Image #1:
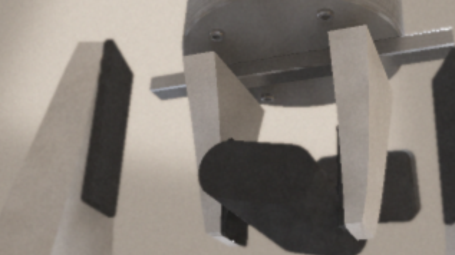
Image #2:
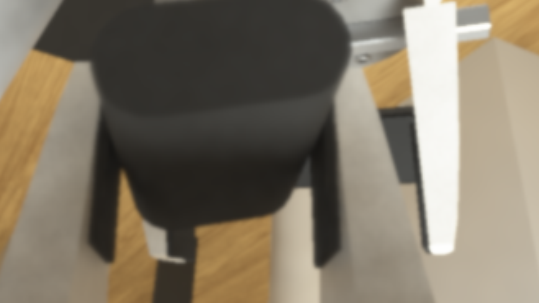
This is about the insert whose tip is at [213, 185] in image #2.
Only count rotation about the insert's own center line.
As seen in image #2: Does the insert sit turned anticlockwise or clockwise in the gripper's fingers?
anticlockwise
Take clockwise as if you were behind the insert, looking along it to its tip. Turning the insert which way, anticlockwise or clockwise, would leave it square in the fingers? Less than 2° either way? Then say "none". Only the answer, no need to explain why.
clockwise
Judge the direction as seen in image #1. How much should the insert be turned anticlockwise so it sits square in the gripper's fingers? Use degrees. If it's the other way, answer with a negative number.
+10
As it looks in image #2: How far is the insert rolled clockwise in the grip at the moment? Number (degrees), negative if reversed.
-10
